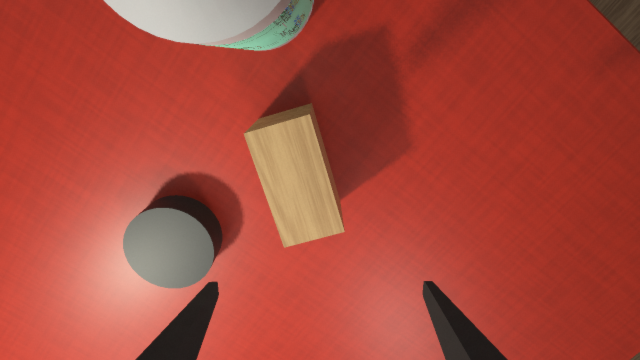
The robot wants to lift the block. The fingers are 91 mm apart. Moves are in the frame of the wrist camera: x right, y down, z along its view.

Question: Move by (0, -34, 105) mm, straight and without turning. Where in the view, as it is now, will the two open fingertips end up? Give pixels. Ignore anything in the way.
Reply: (257, 199) and (383, 198)

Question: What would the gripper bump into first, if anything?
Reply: The table

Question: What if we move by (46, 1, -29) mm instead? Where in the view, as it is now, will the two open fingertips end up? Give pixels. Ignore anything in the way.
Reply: (322, 312) and (570, 311)

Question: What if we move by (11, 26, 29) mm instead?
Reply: (255, 322) and (429, 321)

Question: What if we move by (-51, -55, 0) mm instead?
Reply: (103, 164) and (308, 164)

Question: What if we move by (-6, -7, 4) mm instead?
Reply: (207, 270) and (407, 270)

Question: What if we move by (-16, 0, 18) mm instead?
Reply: (195, 277) and (379, 276)

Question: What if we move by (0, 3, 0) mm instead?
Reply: (219, 295) and (423, 294)

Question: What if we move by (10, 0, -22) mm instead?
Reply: (229, 303) and (464, 303)

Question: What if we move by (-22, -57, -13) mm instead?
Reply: (155, 157) and (377, 156)
